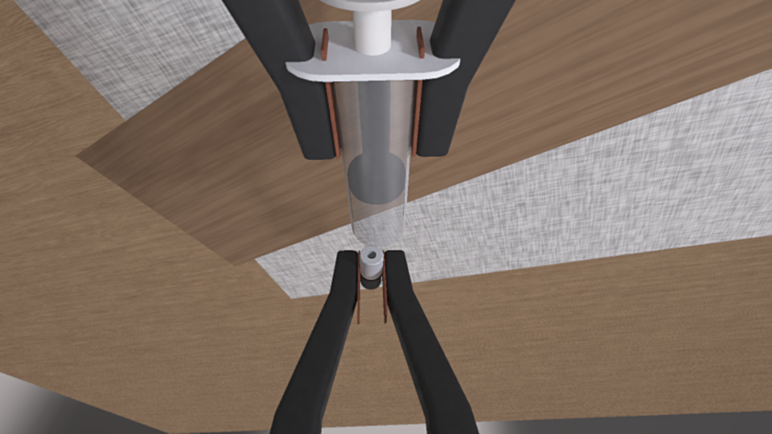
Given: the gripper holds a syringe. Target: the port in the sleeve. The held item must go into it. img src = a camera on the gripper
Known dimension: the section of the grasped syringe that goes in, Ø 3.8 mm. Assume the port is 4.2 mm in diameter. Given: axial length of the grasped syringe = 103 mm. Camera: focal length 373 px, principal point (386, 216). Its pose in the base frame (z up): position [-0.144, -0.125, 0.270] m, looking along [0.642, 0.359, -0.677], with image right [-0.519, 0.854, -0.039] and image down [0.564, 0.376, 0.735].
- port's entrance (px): (371, 254)
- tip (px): (378, 244)
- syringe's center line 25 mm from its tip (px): (377, 208)
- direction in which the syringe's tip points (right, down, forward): [0.00, 0.59, 0.81]
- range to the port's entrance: 16.3 cm
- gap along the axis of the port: 7 mm
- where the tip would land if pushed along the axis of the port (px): (378, 253)
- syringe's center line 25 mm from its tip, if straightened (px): (381, 205)
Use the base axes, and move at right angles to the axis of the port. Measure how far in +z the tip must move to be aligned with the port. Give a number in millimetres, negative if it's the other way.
1
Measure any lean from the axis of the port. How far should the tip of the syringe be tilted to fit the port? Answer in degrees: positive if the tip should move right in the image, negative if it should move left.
-3°
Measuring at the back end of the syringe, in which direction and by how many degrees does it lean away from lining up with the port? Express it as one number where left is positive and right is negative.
+3°
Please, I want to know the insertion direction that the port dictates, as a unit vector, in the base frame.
[0.88, 0.47, -0.06]
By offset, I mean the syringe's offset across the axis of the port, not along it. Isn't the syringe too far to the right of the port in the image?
Yes
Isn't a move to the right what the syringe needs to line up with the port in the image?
No
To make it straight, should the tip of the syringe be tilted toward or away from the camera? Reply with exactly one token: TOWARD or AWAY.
TOWARD
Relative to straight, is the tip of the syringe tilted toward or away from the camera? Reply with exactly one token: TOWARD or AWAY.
AWAY
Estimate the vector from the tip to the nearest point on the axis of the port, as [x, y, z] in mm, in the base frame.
[1.4, -2.5, 1.0]
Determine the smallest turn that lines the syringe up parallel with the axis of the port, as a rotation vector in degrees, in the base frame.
[1, -3, -3]
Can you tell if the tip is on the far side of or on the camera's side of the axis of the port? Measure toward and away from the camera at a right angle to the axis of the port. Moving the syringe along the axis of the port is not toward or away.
far side
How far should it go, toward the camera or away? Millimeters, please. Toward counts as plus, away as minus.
+1 mm
